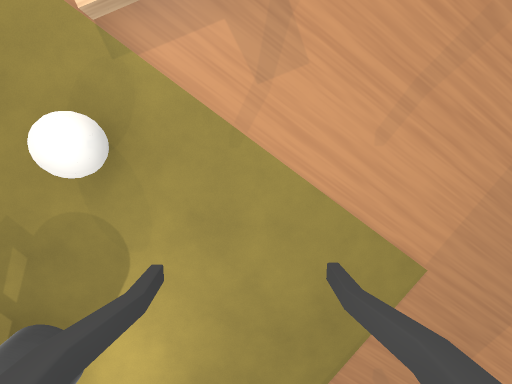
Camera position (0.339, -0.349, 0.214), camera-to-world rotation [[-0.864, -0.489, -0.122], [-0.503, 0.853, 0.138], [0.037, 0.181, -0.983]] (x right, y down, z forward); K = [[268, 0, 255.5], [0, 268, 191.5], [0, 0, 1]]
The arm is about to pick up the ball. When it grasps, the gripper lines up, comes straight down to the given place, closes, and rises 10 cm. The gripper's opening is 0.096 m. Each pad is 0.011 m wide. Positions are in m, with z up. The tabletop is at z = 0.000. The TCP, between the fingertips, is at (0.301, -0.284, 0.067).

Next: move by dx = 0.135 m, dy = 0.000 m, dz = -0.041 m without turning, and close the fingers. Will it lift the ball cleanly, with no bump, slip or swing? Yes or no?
Yes
